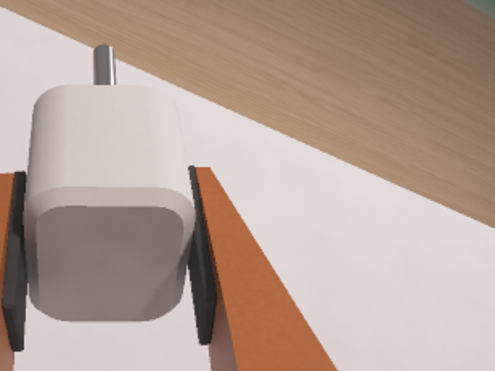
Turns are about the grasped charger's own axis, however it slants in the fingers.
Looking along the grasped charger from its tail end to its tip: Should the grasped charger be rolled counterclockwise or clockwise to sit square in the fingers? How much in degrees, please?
counterclockwise, 3 degrees

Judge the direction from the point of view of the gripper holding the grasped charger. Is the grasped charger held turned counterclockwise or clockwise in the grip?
clockwise
